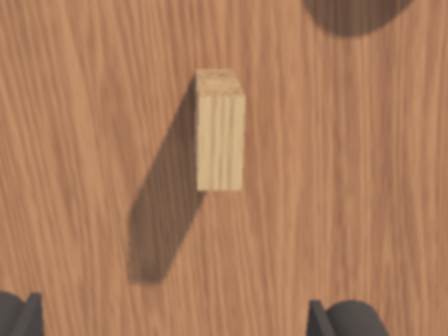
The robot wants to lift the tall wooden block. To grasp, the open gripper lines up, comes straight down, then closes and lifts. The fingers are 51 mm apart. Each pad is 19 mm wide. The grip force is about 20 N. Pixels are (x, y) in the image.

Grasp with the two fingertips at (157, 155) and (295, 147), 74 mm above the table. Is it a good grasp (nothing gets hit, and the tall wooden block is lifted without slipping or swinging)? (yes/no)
no
